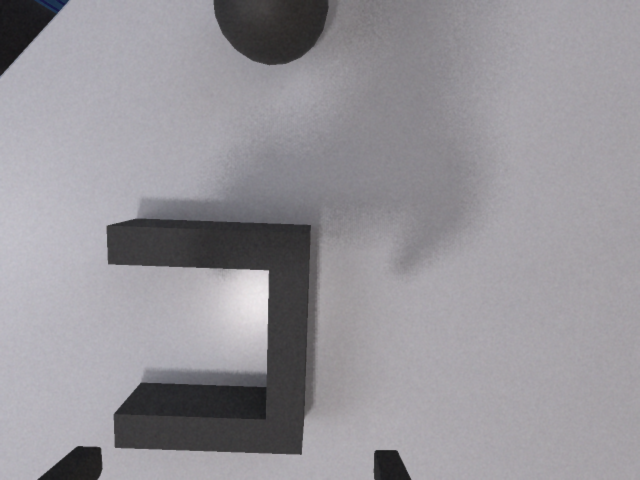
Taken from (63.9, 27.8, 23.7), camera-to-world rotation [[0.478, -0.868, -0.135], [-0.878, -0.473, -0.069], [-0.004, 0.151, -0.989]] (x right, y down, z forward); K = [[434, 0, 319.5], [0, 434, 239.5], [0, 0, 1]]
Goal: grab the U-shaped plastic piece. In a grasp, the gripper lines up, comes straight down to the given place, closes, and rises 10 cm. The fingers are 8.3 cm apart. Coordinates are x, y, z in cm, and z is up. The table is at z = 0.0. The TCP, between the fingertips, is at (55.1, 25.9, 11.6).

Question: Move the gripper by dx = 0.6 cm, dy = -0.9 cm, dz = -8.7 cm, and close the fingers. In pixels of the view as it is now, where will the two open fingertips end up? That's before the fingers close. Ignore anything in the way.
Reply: (209, 345) and (374, 347)

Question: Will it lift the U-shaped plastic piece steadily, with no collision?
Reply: Yes.
